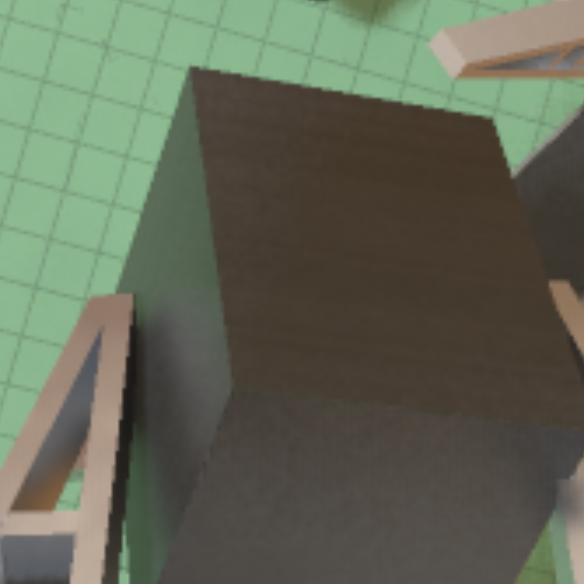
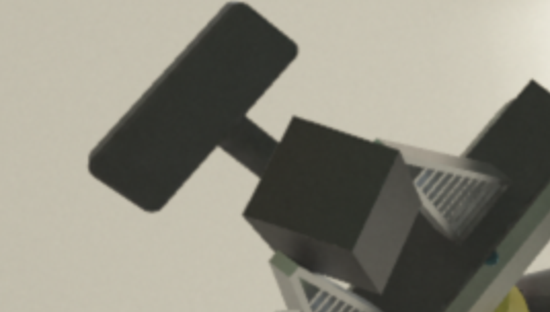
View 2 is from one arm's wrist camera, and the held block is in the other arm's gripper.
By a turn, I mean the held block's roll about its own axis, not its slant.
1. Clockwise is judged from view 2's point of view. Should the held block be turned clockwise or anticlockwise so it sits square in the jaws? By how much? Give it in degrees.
Clockwise, 19 degrees
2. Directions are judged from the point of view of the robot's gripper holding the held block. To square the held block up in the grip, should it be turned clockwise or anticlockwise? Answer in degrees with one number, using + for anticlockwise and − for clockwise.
19
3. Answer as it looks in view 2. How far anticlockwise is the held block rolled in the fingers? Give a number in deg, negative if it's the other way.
19
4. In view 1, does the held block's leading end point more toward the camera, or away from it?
Away
